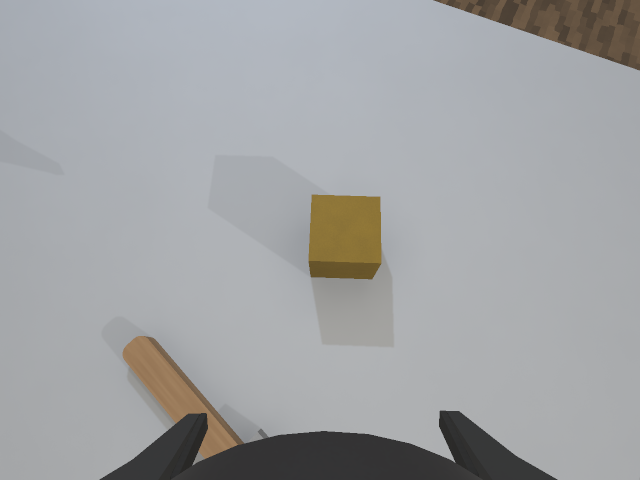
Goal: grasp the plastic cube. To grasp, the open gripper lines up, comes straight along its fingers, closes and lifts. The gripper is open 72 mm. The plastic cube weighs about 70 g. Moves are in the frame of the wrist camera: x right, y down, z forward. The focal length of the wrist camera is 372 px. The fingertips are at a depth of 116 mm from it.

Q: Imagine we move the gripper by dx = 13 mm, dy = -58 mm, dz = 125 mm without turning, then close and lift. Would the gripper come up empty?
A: No

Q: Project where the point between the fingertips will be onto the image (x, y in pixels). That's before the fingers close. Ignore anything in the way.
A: (341, 237)

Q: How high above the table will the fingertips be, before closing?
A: 24 mm
